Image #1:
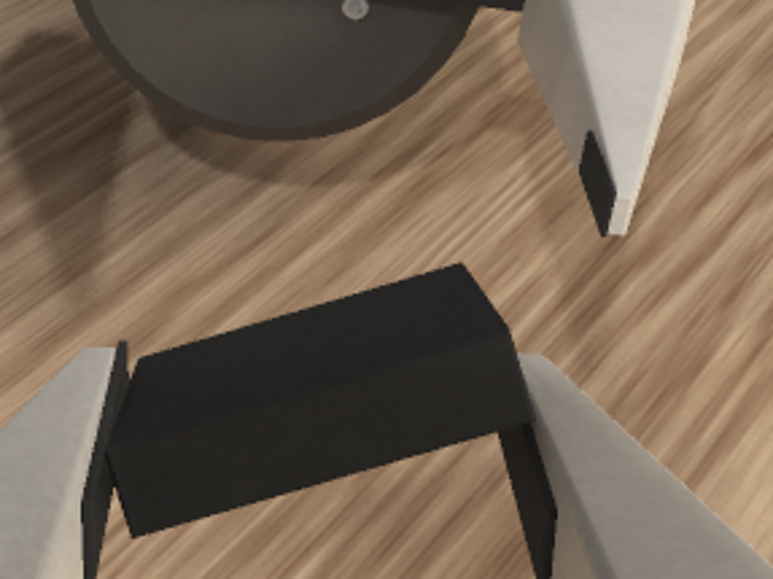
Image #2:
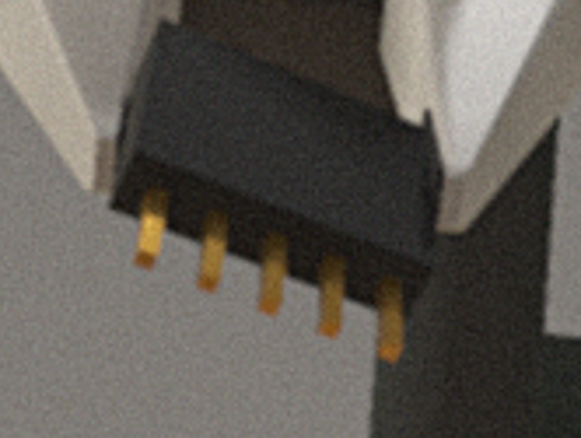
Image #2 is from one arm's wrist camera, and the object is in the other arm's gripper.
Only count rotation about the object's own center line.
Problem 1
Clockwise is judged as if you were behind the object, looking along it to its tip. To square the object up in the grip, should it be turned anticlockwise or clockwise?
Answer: clockwise

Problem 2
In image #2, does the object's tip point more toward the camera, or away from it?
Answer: toward

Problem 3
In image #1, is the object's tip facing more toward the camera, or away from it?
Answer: away

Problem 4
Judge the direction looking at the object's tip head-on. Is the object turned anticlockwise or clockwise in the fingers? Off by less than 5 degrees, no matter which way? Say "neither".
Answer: clockwise

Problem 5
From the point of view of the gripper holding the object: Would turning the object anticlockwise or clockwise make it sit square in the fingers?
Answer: clockwise

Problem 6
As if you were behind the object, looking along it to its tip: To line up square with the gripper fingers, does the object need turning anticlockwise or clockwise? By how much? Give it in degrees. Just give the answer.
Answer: 18 degrees clockwise
